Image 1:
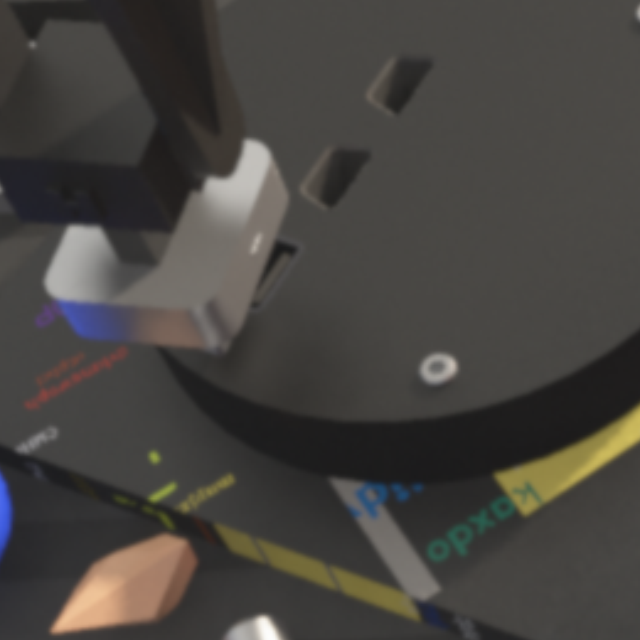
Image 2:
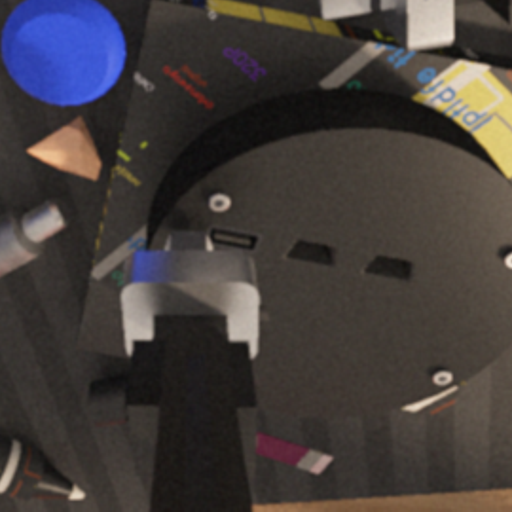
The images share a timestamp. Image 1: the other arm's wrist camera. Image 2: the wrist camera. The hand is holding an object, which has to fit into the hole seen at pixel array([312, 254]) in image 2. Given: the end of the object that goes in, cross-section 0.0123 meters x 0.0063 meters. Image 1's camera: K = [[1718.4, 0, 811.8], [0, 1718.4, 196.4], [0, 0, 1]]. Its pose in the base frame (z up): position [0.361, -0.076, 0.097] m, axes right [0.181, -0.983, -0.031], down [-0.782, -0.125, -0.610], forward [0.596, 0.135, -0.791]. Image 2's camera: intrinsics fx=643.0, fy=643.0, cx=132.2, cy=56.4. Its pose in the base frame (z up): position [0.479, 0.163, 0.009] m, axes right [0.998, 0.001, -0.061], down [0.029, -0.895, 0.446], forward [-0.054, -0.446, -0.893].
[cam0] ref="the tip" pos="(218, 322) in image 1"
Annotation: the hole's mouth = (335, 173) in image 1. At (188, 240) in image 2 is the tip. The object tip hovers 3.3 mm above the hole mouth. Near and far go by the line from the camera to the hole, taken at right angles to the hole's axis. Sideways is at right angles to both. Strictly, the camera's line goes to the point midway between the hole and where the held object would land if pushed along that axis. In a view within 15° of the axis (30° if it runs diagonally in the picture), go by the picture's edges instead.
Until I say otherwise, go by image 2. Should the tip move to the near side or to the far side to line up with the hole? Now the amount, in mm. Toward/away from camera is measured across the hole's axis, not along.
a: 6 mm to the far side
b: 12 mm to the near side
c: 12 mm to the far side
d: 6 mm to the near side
c
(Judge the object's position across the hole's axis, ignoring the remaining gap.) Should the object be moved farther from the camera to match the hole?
Yes
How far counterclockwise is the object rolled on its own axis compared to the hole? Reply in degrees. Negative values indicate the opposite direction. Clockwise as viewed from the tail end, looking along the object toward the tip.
15
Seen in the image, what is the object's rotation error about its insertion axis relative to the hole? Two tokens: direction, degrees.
anticlockwise 15
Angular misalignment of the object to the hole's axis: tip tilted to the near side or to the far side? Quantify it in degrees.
0°
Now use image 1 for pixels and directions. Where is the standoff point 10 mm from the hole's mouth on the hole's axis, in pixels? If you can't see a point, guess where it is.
(319, 134)
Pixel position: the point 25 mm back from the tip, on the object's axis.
(164, 223)
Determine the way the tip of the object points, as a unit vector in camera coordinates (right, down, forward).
[0.03, 0.61, 0.79]
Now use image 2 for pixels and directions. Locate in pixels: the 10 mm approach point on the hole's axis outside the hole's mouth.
(319, 282)
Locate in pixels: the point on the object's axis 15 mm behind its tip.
(189, 284)
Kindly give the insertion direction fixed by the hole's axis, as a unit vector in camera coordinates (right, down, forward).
[0.06, -0.45, 0.89]
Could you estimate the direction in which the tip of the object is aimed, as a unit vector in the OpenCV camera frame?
[0.06, -0.45, 0.89]
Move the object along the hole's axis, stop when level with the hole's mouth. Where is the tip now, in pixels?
(188, 231)
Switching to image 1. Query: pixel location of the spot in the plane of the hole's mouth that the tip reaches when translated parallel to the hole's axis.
(224, 334)
